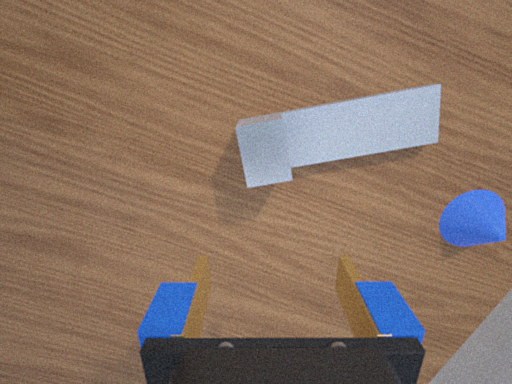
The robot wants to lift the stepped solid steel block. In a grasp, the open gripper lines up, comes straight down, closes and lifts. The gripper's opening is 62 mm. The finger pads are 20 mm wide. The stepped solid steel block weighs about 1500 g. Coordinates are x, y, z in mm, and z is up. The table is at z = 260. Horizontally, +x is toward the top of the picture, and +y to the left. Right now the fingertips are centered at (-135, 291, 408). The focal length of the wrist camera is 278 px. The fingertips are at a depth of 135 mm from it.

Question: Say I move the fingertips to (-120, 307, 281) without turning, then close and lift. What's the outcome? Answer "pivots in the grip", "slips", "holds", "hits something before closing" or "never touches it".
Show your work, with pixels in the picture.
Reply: Open fingertips: (214, 168) and (283, 167)
Their height above the table: 21 mm
Way in: a finger hits the stepped solid steel block at (292, 180).
Answer: hits something before closing

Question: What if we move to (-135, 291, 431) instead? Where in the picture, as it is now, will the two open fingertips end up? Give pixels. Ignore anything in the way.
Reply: (200, 308) and (352, 307)

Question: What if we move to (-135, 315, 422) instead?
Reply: (150, 292) and (291, 292)
